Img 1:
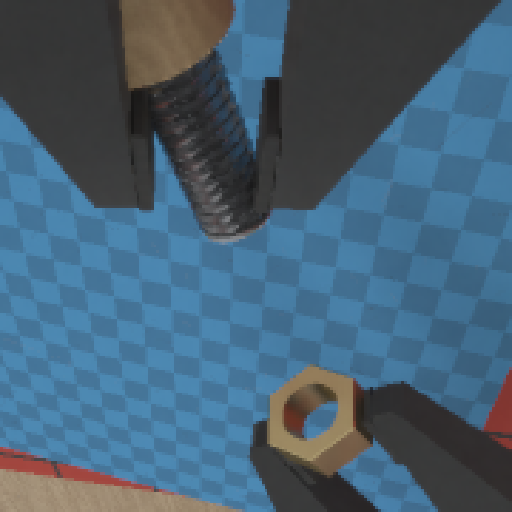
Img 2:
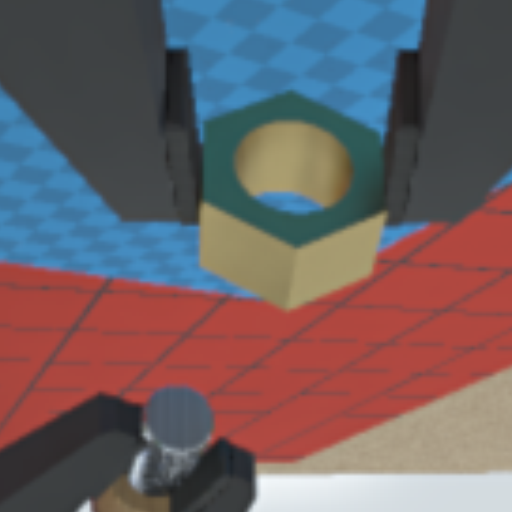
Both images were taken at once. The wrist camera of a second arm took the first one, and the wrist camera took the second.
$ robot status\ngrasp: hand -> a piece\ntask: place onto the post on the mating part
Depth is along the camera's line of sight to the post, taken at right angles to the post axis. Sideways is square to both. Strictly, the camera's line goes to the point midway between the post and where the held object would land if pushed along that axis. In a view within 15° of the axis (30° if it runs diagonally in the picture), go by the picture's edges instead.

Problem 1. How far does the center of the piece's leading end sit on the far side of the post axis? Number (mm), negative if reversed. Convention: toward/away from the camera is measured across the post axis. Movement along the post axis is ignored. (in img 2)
4.8
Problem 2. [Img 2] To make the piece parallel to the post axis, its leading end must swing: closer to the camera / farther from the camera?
Farther
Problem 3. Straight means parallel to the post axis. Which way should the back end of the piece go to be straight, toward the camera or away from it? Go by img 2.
Toward the camera, by 9°.
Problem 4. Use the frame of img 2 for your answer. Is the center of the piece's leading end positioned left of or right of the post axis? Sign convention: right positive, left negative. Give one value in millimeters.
1.7
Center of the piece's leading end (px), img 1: (309, 411)
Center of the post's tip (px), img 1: (237, 216)
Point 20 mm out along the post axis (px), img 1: (276, 308)
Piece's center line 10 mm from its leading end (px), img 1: (328, 428)
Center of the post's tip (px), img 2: (179, 418)
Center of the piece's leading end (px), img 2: (284, 233)
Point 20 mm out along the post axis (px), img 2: (201, 372)
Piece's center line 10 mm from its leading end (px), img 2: (294, 167)
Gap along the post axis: 54.0 mm
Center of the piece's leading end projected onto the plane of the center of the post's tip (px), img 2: (201, 398)
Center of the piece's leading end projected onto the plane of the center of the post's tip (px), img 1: (220, 204)
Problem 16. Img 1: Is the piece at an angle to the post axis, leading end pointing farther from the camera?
No
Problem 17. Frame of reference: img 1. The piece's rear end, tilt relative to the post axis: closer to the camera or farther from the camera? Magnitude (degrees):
Farther, 9 degrees
